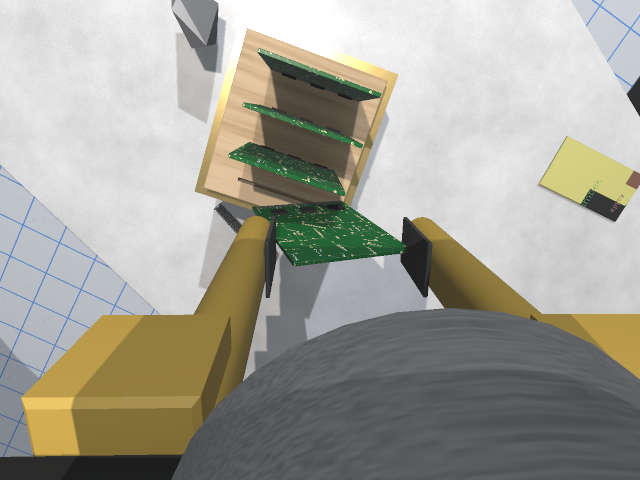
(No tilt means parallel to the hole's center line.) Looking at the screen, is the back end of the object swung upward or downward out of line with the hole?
downward
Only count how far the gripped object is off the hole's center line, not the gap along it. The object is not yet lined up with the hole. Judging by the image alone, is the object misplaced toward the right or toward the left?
Toward the right
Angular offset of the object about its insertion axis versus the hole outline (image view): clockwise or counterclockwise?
counterclockwise
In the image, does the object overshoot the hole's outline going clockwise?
No.
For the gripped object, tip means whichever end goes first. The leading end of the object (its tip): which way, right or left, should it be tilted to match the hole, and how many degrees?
Right, 18.0°
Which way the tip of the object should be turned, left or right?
It should be turned to the right.
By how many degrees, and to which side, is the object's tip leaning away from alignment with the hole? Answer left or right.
18.0 degrees, left
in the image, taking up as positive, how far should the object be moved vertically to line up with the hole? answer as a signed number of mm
+3.5 mm
